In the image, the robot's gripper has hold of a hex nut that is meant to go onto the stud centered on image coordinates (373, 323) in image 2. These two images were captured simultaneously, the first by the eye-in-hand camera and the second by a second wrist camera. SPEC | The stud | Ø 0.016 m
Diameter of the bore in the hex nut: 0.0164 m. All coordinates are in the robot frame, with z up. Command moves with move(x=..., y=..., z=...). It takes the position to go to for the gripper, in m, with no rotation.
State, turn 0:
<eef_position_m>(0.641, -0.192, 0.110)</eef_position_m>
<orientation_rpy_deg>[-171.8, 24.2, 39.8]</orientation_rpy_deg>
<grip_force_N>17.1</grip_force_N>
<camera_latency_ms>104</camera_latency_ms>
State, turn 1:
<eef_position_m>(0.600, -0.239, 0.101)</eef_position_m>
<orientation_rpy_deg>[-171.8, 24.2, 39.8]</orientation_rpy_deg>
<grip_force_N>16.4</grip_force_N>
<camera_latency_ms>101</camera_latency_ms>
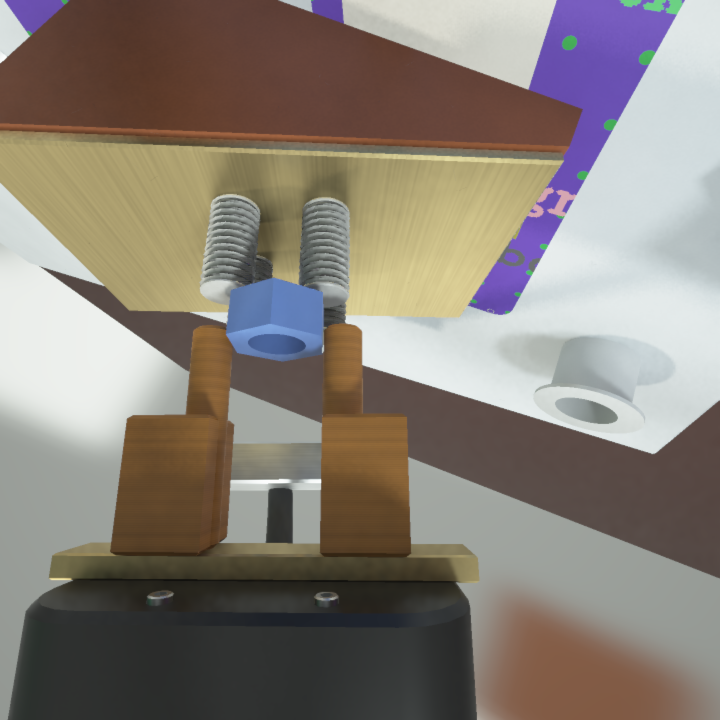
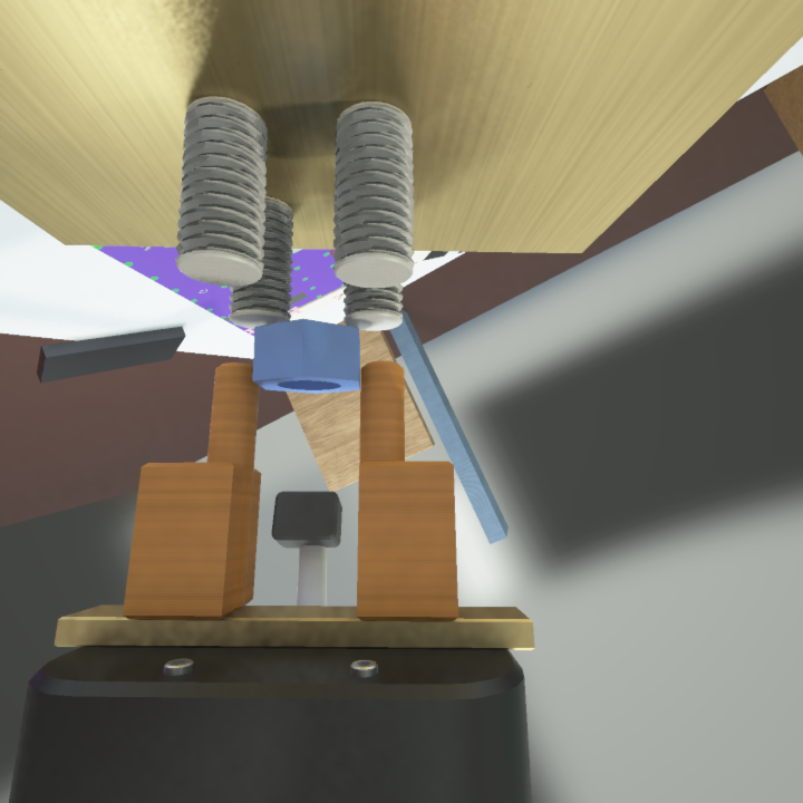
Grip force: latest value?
16.4 N
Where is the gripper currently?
(0.600, -0.239, 0.101)
